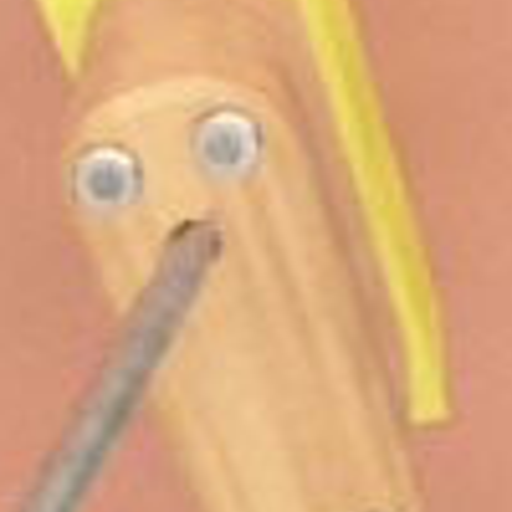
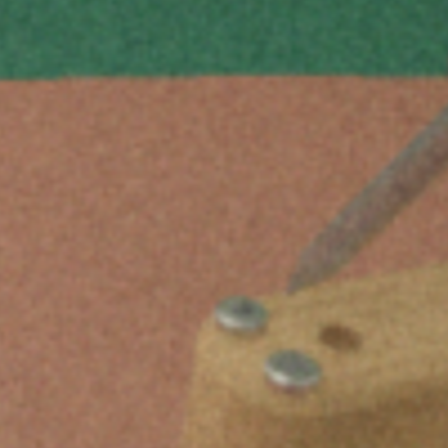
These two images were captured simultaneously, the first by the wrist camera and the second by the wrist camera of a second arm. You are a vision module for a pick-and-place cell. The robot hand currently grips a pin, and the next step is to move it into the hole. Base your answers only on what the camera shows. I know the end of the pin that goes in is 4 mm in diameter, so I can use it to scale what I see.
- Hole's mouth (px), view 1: (193, 244)
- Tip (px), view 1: (214, 211)
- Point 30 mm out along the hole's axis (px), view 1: (172, 488)
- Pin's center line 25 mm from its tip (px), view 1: (68, 472)
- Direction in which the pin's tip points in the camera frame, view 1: [0.48, -0.81, 0.32]
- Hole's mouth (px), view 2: (340, 338)
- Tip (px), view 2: (286, 293)
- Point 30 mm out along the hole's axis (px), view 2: (392, 65)
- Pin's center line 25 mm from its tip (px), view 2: (435, 149)
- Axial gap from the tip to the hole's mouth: 4.1 mm
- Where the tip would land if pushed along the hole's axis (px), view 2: (280, 327)
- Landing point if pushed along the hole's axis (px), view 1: (216, 182)
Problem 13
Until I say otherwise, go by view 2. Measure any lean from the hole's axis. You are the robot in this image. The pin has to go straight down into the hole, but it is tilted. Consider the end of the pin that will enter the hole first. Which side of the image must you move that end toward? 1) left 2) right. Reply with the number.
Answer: 2
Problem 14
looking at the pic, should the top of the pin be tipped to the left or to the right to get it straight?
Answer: left
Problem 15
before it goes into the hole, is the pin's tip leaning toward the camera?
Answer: no
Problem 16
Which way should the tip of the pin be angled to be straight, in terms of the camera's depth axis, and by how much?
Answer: Toward the camera, 16°
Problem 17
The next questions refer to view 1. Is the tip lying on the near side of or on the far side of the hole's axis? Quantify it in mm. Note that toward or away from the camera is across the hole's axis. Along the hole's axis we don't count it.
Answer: Near side, 5.9 mm
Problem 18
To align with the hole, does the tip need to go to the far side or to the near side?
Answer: Far side
